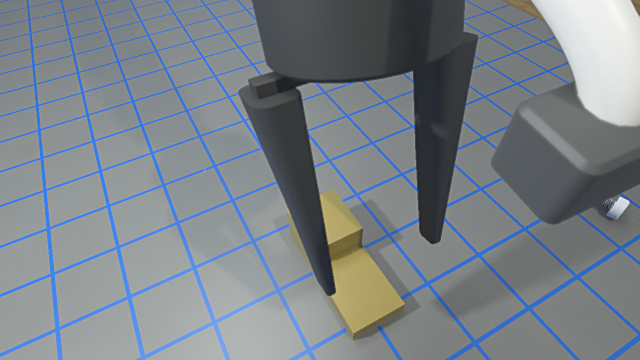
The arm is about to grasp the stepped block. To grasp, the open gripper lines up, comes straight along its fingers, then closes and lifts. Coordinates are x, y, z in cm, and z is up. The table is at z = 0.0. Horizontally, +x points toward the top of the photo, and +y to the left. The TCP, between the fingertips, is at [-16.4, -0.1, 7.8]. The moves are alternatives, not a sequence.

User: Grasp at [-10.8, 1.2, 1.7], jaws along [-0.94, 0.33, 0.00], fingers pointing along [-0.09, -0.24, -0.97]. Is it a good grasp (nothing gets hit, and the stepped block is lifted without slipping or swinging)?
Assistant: No.

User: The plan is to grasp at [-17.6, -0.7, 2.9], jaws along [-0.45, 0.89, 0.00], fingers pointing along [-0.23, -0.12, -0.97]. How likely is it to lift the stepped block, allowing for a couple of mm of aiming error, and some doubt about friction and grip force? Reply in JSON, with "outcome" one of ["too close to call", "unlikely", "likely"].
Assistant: {"outcome": "unlikely"}

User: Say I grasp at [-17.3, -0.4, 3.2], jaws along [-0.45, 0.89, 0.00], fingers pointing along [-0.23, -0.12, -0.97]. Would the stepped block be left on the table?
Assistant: Yes

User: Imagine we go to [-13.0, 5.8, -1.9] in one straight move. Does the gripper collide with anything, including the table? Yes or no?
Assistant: Yes

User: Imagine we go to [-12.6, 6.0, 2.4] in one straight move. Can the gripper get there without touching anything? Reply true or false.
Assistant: false
